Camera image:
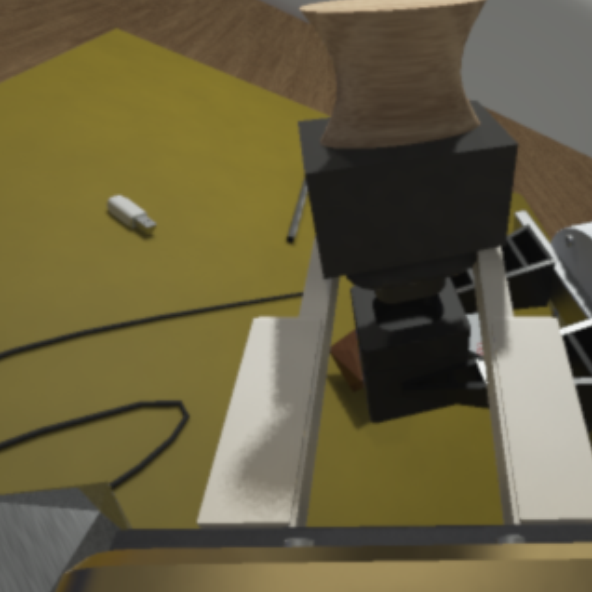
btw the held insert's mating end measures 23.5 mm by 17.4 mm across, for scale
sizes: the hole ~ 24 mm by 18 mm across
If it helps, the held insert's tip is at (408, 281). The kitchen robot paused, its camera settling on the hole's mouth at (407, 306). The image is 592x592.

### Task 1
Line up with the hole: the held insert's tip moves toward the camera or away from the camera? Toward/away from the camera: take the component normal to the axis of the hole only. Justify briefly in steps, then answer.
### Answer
Tip at (408, 281), hole at (407, 306)
Gap along the axis ≈ 13.7 mm
Pushed straight in, it lands at (409, 310)
Its miss has a component of 4.0 px toward the camera
Scale that way ≈ 2.15 px/mm
Offset = 4.0 / 2.15 = 1.9 mm
Final answer: Away
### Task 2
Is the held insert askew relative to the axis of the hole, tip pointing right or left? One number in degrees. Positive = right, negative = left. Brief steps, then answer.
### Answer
Tip at (408, 281)
50 mm back along its center line: (402, 144)
If it were straight, that would be at (402, 144)
The difference has a component of 0.0 px right
At about 3.78 px/mm, that's 0.0 / 3.78 = 0.0 mm
Its back end leans asin(0.0 / 50) = 0° that way
Final answer: 0
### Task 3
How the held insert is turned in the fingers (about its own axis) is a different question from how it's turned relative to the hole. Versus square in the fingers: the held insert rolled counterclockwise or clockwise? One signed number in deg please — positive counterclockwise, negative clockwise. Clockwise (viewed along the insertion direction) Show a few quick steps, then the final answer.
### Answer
Across its tip, its midline runs from (374, 288) to (440, 275)
Square in the fingers, that would run from (373, 282) to (442, 280)
So it's rolled about 14° counterclockwise
Final answer: 14
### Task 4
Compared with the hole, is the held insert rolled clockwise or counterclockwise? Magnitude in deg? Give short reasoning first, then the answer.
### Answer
Across its tip, its midline runs from (374, 288) to (440, 275)
Matched to the hole, that would run from (374, 287) to (440, 275)
So it's rolled about 1° counterclockwise
Final answer: Counterclockwise, 1°
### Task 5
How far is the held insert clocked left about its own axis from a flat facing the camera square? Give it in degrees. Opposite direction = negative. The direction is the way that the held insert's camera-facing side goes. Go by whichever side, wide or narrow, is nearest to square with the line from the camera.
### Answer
-12
